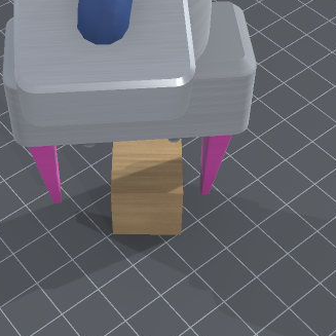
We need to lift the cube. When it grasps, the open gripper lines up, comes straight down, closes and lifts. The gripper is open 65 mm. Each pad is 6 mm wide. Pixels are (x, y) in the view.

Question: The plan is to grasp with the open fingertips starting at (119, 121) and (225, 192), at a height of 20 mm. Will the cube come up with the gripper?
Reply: No.
